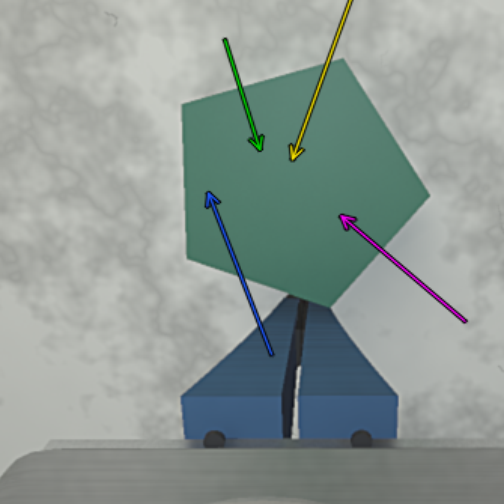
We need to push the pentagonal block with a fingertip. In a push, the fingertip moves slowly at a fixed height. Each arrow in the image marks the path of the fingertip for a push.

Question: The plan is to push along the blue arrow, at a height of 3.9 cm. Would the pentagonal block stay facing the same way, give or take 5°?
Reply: No
